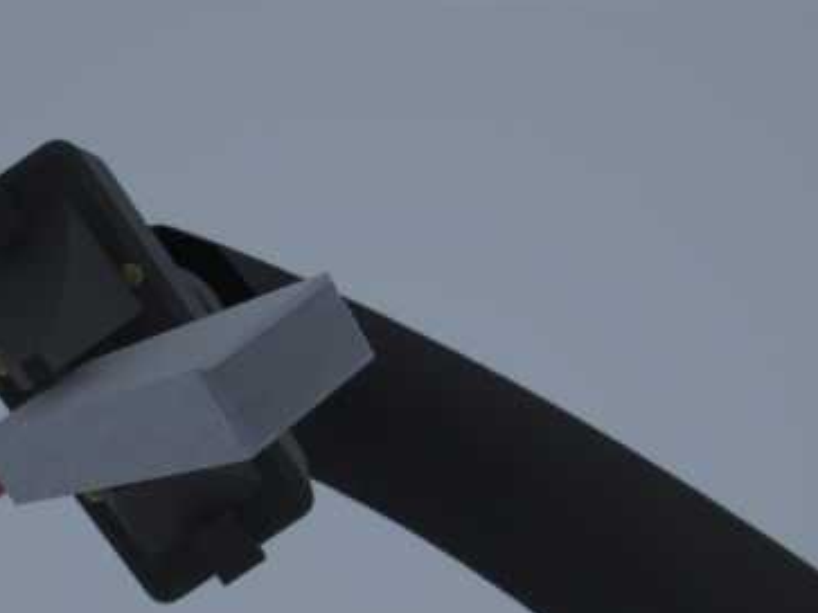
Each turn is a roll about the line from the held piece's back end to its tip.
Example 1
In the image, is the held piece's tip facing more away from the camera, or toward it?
toward
